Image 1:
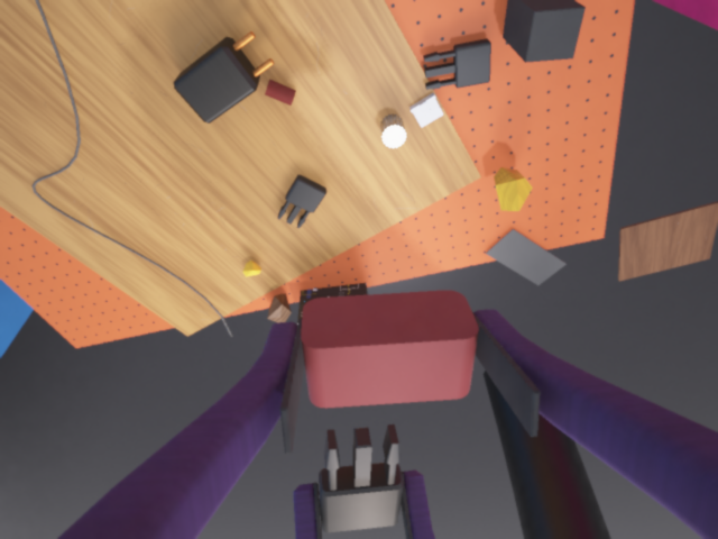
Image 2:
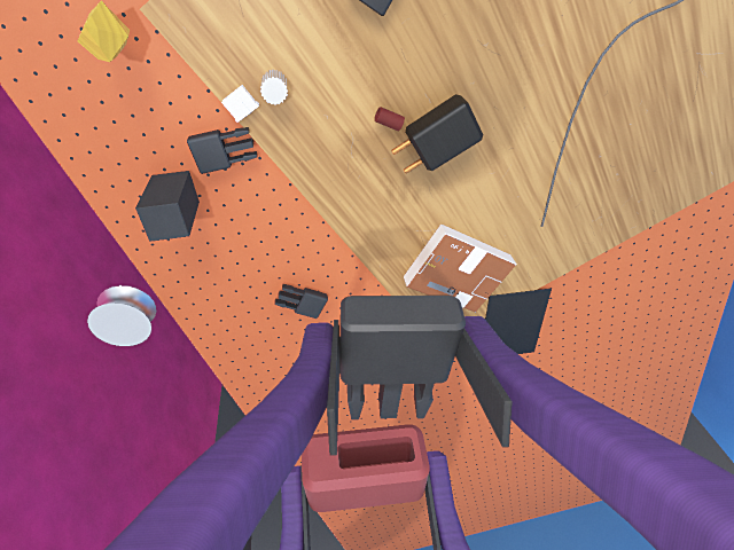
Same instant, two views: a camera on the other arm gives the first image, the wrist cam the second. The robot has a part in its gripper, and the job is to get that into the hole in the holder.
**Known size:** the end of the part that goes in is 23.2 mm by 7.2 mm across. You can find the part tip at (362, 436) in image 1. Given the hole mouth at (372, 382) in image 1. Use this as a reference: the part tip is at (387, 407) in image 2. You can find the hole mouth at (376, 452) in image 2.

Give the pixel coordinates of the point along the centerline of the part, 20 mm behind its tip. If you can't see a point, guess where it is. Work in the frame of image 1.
(360, 476)
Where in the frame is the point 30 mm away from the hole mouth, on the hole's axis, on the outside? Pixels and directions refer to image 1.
(374, 451)
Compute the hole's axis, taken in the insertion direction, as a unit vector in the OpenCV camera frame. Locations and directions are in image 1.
[-0.04, -0.83, -0.56]
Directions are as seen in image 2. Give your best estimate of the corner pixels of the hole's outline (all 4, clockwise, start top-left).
(337, 443), (411, 435), (416, 461), (339, 469)
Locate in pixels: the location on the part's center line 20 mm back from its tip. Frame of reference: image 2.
(393, 369)
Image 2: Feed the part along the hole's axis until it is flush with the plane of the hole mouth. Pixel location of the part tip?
(385, 445)
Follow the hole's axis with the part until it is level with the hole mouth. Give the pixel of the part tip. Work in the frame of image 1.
(360, 377)
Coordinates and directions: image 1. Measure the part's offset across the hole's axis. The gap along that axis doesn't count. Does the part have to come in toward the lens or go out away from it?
in
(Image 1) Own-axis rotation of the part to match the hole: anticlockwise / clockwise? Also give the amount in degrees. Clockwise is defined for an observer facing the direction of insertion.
3.5 degrees anticlockwise
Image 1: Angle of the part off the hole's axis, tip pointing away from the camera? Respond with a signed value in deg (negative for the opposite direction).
0.3
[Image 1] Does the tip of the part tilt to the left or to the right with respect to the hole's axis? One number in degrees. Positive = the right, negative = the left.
3.1
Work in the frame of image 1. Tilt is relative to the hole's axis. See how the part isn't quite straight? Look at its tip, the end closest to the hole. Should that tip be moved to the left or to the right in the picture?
Left
